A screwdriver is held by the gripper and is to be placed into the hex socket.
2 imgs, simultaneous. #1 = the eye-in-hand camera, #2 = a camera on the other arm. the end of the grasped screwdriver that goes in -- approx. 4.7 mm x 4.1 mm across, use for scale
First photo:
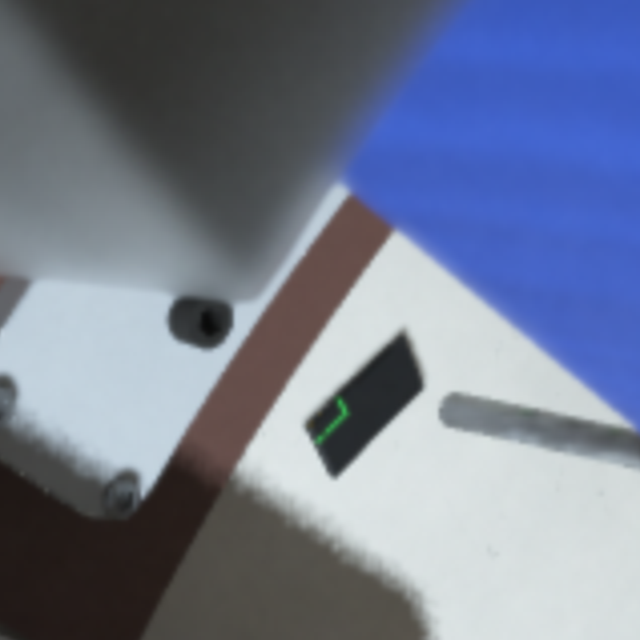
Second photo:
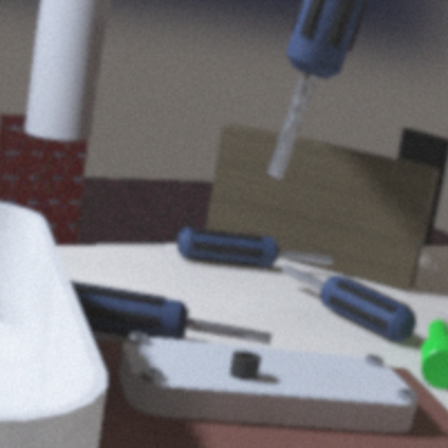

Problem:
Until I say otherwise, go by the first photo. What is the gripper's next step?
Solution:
Swing the screwdriver's back end 5 deg down in the image and 9 deg towards the camera, pivoting on its tip. Shift the screwdriver 2.1 mm up in the image. Then slide it straight in.
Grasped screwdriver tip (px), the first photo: [447, 408]
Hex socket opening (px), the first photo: [211, 321]
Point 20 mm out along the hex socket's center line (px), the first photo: [283, 342]
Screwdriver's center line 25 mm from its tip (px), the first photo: [613, 444]
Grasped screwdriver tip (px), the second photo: [274, 175]
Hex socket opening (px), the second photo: [247, 355]
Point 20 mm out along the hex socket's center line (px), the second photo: [258, 294]
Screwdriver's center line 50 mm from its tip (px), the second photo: [330, 13]
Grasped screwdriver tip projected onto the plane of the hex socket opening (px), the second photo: [242, 356]
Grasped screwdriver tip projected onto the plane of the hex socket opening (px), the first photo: [209, 335]
